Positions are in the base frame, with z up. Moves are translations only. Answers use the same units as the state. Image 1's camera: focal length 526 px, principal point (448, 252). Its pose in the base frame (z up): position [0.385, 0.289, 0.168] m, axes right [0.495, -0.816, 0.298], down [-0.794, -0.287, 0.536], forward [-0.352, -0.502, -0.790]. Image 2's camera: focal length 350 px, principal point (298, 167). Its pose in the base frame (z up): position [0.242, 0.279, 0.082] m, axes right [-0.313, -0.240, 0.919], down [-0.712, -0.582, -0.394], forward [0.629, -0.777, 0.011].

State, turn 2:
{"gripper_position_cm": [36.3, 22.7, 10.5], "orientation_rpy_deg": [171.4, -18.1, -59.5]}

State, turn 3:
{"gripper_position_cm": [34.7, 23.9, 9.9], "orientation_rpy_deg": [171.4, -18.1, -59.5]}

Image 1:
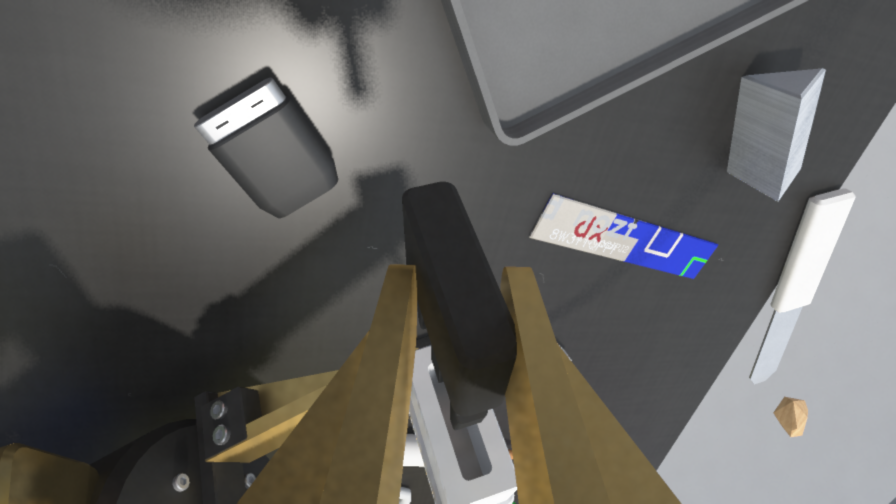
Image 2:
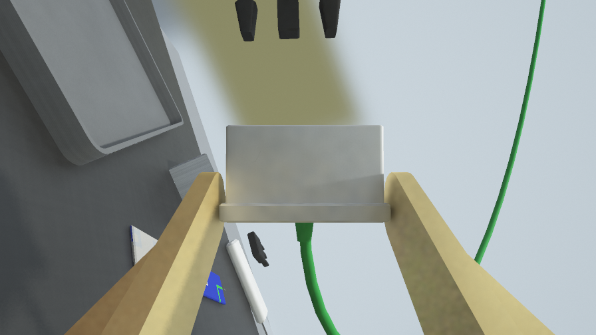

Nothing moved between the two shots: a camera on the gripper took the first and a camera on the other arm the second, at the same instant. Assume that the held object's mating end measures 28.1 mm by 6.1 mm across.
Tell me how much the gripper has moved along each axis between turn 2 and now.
[-1.6, 1.2, -0.6]

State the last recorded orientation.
[171.4, -18.1, -59.5]
